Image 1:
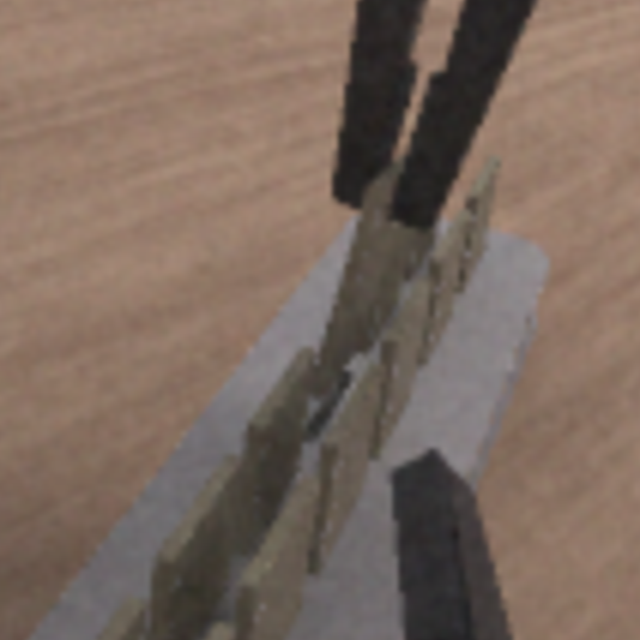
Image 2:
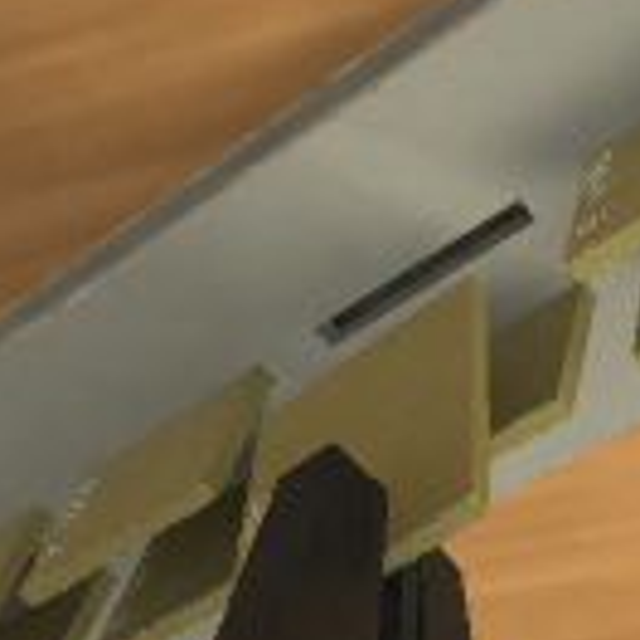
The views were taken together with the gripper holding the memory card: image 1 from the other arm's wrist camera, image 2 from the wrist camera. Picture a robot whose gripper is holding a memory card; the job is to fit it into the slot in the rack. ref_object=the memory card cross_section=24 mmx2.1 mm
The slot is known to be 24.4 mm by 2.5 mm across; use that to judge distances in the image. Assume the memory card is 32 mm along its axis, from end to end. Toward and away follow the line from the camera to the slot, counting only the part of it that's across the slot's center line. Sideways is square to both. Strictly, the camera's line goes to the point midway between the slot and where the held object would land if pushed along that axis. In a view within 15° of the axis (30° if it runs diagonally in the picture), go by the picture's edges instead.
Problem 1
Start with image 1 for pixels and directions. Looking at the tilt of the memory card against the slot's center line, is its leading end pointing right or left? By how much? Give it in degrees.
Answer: 7° left

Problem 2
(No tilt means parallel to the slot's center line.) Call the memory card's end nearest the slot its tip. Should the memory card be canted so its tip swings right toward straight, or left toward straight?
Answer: Right

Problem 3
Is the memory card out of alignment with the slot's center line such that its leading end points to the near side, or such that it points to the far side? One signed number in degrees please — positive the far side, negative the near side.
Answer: -6

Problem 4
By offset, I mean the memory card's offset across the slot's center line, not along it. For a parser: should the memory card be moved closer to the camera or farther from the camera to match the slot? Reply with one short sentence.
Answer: It should be moved farther from the camera.

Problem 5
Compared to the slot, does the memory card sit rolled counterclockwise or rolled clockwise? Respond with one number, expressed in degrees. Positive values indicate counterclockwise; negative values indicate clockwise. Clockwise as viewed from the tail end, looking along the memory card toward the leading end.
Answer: 0

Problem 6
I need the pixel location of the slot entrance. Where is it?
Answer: (328, 405)

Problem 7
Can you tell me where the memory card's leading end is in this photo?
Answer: (334, 372)

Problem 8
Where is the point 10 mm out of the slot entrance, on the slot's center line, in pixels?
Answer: (337, 348)

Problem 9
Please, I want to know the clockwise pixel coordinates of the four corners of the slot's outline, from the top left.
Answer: (341, 369), (356, 373), (314, 444), (297, 440)

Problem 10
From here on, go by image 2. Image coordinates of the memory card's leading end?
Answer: (372, 353)

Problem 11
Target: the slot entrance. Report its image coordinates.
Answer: (422, 276)

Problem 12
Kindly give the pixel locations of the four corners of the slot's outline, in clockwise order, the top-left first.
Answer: (314, 328), (519, 198), (536, 220), (331, 348)

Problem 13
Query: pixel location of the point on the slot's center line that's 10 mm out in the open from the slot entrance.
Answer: (400, 332)

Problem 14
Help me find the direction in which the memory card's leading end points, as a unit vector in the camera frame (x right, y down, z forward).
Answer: [-0.03, -0.57, 0.82]

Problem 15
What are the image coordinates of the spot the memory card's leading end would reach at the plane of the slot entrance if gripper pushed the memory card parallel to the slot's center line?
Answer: (391, 306)

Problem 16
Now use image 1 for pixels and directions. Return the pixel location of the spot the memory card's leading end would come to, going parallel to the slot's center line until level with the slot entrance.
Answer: (326, 420)
